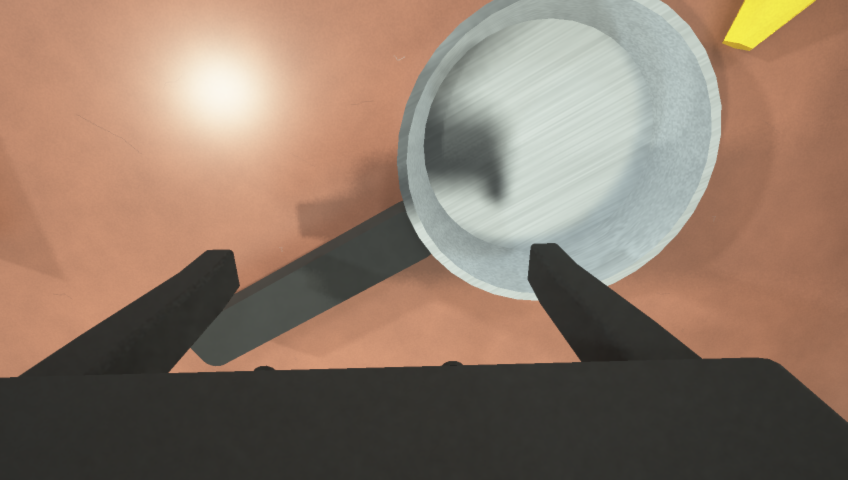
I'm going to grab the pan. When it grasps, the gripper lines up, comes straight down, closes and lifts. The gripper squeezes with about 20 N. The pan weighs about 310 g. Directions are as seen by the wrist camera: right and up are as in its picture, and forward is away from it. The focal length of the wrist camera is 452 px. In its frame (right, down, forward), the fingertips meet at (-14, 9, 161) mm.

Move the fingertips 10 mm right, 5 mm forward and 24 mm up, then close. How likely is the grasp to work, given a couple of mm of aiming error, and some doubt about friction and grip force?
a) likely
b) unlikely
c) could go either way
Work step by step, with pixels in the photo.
Open fingertips: (270, 203) and (553, 198)
Their height above the table: 35 mm
Way in: clear.
Between the pads: nothing. They close 3 mm short of it.
Answer: b
